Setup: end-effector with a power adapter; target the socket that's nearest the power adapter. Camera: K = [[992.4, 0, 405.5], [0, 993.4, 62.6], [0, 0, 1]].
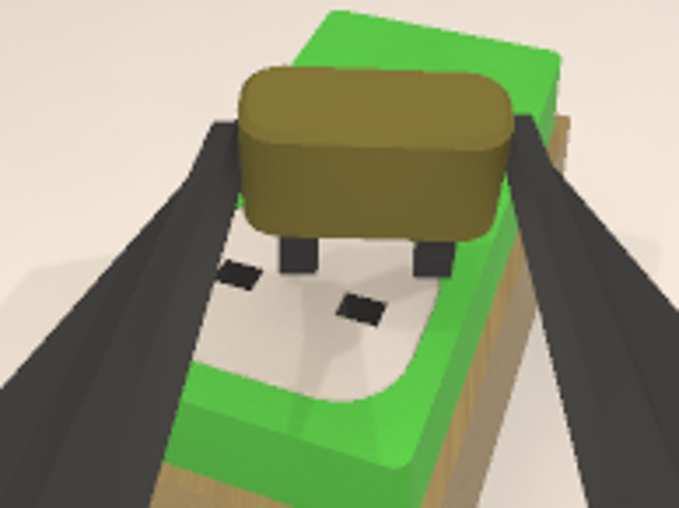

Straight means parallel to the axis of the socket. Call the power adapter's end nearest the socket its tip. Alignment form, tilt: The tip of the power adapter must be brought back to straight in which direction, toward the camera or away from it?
The tip must be brought back 6° toward the camera.
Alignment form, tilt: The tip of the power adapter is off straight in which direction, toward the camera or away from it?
The tip is off straight by 6° away from the camera.
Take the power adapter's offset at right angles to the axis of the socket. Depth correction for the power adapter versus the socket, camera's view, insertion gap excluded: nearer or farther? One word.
nearer
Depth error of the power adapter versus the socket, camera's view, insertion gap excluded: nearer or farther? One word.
farther
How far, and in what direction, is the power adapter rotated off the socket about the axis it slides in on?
21 degrees counterclockwise
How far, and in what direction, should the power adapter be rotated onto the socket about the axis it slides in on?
21 degrees clockwise
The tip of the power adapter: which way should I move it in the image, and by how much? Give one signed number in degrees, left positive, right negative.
-4°
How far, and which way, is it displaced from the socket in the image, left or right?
11.2 mm right
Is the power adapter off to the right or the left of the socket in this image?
The right
